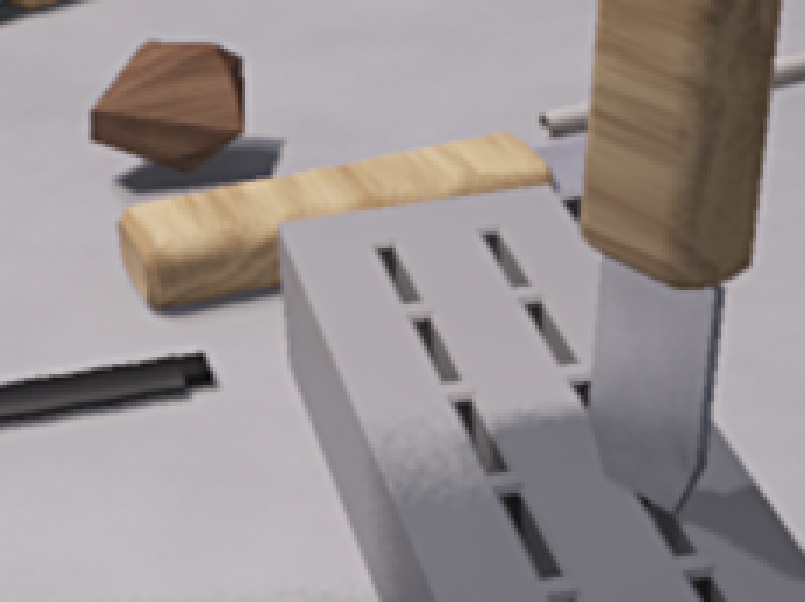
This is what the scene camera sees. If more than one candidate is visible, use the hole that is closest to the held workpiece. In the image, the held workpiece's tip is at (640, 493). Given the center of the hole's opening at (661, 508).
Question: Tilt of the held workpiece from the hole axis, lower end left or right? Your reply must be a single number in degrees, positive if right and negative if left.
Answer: -5
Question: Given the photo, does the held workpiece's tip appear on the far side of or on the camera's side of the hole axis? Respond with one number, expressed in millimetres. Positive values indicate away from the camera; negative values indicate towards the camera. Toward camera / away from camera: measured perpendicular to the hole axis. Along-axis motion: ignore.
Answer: 3.3
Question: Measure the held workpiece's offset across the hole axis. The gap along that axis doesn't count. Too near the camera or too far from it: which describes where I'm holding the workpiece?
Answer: Too far from it.
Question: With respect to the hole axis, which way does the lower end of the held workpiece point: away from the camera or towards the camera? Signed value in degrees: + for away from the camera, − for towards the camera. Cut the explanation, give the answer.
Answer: -4
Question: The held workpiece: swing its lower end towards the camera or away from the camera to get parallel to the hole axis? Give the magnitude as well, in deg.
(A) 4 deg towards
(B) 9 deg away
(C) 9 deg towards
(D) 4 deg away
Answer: D
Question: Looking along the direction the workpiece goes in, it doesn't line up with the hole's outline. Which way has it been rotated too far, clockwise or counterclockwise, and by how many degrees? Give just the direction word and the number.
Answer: counterclockwise 25
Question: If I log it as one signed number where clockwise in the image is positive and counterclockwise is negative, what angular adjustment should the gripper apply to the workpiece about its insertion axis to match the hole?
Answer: 25°
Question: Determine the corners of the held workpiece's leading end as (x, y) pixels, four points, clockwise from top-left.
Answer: (604, 474), (609, 472), (678, 512), (672, 514)
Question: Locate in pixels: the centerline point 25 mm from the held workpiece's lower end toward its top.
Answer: (657, 317)
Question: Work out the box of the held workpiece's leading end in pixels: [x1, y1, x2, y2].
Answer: [604, 472, 678, 514]
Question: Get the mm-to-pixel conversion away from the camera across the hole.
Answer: 4.1
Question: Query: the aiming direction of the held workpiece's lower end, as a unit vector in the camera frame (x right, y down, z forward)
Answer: [-0.05, 0.91, 0.42]
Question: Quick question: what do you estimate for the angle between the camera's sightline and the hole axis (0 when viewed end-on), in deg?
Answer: 58
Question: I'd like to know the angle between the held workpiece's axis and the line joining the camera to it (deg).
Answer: 63
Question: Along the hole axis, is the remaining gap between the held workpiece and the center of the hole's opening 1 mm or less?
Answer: Yes
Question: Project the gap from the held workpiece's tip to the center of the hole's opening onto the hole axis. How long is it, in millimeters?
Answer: 0.2 mm
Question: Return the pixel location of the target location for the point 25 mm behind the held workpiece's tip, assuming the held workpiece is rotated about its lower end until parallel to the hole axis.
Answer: (640, 323)
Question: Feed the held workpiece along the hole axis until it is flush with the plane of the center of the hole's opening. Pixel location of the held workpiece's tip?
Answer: (640, 494)
